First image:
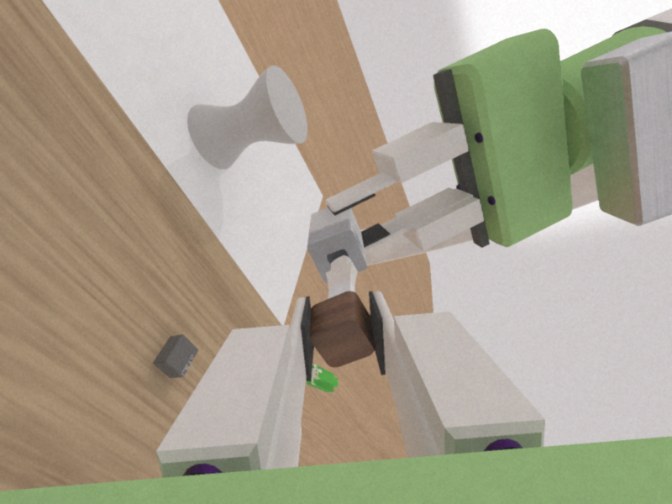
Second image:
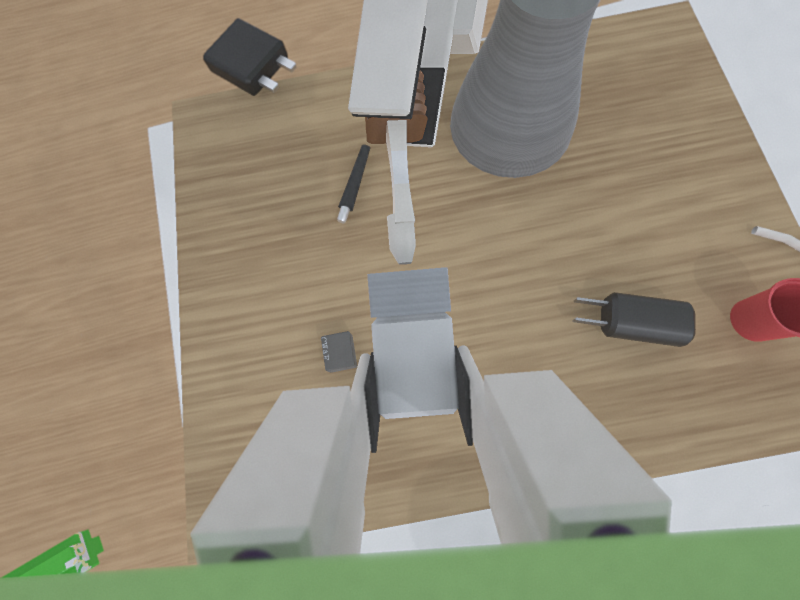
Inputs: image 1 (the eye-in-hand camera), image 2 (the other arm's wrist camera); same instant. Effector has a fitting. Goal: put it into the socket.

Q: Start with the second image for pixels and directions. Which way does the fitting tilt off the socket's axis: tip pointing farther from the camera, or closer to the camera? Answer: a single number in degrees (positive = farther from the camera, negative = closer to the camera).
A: -2
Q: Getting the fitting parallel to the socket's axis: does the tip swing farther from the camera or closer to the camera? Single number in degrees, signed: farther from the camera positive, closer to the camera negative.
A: 2
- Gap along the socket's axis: 0.0029 m
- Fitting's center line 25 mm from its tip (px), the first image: (341, 292)
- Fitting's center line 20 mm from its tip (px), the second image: (401, 194)
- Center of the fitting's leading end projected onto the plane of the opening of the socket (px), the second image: (407, 273)
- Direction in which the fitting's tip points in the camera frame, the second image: [0.08, 1.00, -0.04]
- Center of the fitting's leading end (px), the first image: (341, 259)
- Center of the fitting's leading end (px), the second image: (406, 263)
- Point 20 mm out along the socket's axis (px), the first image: (338, 281)
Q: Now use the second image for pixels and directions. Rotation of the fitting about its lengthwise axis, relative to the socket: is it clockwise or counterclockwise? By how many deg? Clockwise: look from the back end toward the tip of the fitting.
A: 5° counterclockwise
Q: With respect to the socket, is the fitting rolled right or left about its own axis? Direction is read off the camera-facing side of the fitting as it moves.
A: Right
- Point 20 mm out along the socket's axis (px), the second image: (401, 205)
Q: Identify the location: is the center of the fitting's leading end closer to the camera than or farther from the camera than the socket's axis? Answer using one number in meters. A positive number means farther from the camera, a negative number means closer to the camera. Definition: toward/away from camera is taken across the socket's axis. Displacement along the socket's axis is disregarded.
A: -0.0018
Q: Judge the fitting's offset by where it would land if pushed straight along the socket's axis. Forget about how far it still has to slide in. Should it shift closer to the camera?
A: No
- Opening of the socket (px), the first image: (337, 257)
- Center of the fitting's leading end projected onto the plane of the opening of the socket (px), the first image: (341, 256)
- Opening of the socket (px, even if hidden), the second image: (407, 273)
